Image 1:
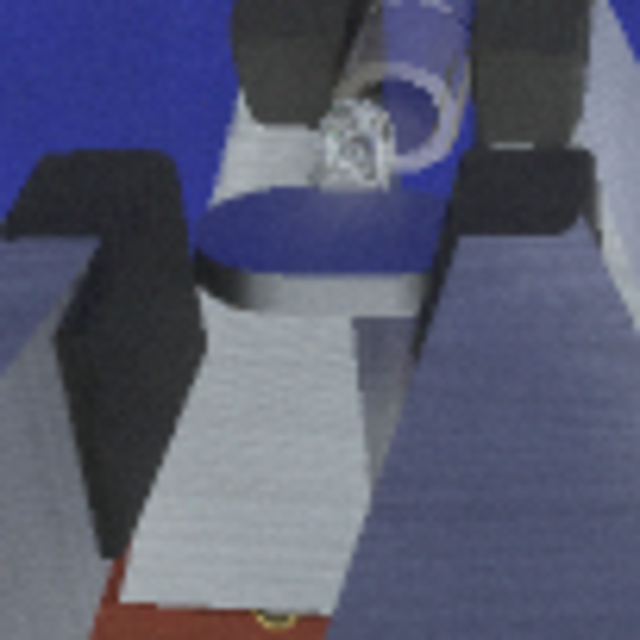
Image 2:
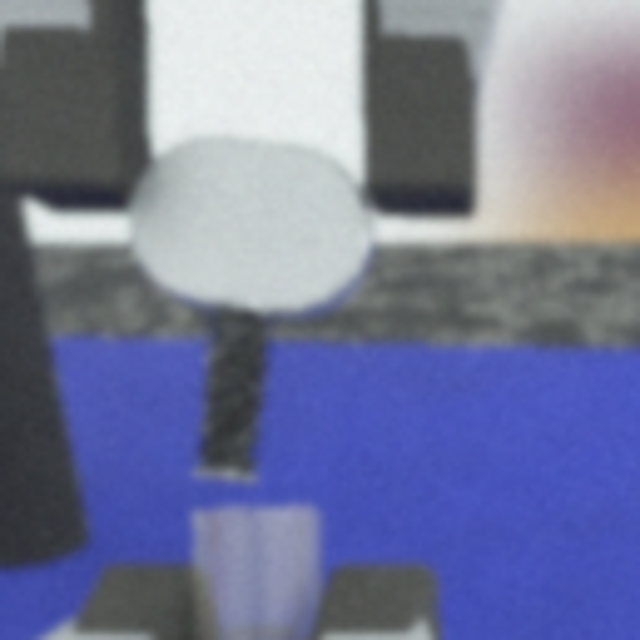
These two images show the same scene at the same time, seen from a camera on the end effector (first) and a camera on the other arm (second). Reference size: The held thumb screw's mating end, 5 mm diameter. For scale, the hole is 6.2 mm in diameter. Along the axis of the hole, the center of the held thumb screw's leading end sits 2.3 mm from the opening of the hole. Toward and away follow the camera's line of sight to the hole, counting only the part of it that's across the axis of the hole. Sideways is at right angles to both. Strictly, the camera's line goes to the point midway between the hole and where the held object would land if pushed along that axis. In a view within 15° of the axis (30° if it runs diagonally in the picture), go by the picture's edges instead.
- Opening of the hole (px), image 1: (395, 117)
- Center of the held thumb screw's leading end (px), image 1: (356, 131)
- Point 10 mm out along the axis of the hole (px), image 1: (372, 188)
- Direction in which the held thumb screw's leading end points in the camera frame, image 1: [-0.13, -0.42, 0.90]
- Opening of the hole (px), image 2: (257, 510)
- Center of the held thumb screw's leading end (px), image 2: (224, 479)
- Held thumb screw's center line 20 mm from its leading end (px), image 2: (255, 204)
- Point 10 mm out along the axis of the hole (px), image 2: (255, 371)
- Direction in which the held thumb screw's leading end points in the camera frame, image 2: [-0.11, 0.99, -0.01]
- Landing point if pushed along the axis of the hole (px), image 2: (225, 510)
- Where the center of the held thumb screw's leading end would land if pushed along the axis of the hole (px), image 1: (362, 115)

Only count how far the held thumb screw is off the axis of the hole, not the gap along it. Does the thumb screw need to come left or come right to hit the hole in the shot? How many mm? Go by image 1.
Right, 2.2 mm

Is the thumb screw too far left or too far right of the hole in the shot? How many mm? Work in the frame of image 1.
Left, 2.2 mm

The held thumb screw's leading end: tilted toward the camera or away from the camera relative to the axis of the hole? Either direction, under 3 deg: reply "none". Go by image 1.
Away

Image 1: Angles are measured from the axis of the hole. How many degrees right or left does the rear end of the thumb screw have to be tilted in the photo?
4° left.

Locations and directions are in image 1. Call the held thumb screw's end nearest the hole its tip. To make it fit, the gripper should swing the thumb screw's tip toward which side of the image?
Right

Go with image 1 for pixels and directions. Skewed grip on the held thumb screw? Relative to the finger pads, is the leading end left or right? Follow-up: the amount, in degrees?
Left, 7 deg
